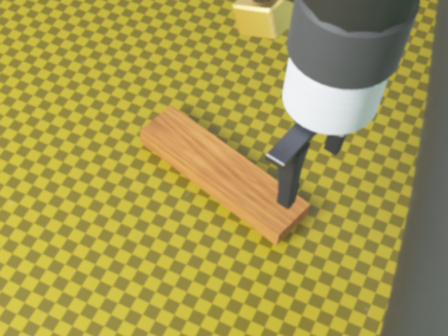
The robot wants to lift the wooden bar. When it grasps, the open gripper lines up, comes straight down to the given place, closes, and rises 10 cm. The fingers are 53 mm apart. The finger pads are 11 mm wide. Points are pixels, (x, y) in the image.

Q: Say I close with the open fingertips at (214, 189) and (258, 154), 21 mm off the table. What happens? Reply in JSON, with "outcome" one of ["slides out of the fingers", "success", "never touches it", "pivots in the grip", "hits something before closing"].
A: {"outcome": "never touches it"}
